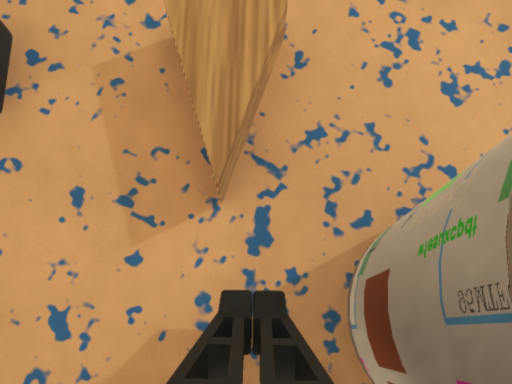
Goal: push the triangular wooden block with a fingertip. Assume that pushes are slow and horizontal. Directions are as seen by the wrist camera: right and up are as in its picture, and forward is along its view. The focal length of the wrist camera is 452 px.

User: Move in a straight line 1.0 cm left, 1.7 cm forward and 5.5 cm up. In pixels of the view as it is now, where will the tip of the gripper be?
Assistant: [226, 144]

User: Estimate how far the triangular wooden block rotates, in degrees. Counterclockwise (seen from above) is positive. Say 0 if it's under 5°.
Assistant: -6

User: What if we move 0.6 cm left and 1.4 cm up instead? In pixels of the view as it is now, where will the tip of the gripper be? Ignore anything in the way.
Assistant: [233, 264]
